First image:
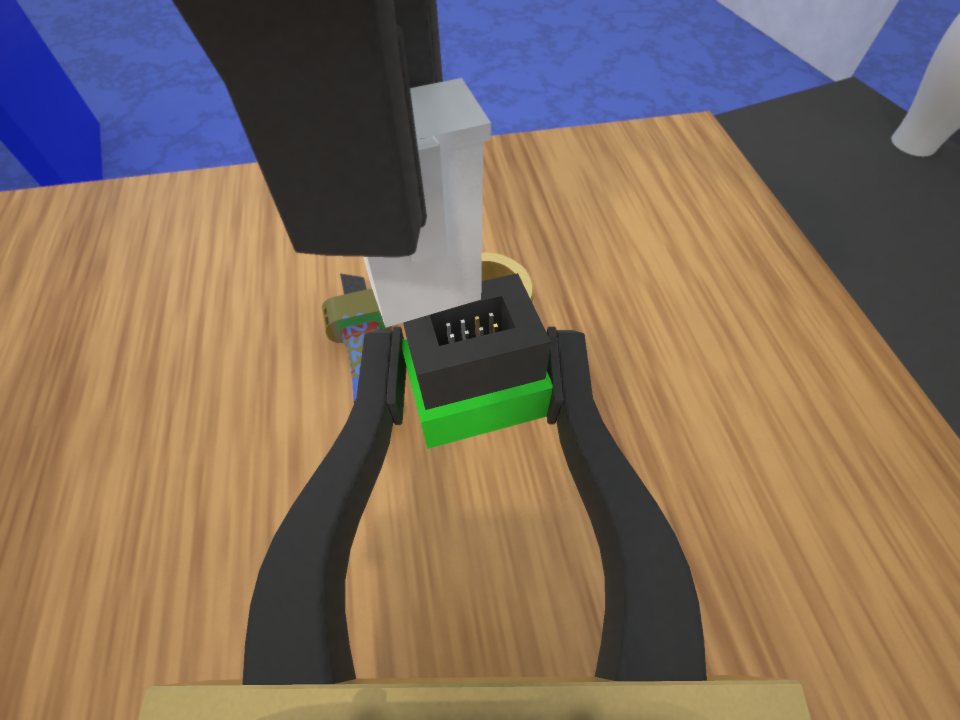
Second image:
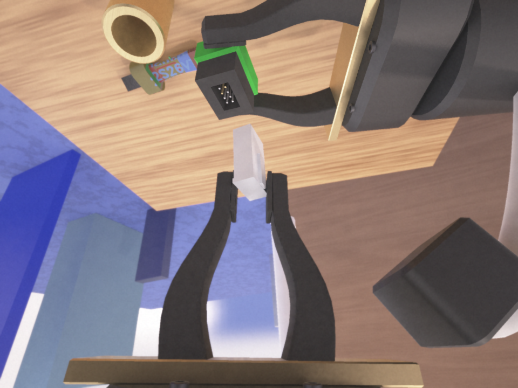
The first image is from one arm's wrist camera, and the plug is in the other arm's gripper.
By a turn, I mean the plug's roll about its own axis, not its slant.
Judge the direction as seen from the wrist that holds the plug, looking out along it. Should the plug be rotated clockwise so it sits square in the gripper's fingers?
yes

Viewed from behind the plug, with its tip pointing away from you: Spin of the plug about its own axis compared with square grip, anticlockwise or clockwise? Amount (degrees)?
anticlockwise, 24 degrees

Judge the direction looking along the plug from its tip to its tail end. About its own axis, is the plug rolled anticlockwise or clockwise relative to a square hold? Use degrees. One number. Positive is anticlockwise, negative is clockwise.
-24

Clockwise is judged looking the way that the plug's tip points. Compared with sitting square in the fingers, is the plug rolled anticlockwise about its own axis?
yes
